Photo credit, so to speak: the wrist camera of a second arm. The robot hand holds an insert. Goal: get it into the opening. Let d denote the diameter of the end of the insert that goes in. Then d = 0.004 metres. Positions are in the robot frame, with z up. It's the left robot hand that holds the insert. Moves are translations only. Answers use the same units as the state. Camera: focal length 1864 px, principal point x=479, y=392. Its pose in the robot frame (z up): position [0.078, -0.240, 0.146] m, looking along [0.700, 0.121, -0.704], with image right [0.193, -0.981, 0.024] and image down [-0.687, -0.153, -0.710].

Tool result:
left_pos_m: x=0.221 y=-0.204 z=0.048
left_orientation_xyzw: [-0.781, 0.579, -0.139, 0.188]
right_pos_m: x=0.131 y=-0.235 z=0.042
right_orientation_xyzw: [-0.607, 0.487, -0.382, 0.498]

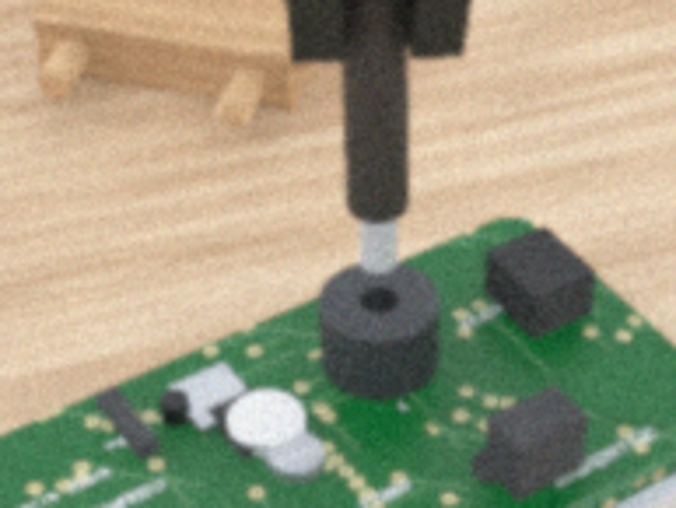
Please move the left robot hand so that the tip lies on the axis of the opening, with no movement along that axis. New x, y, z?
x=0.220 y=-0.204 z=0.048
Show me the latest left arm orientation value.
[-0.781, 0.579, -0.139, 0.188]
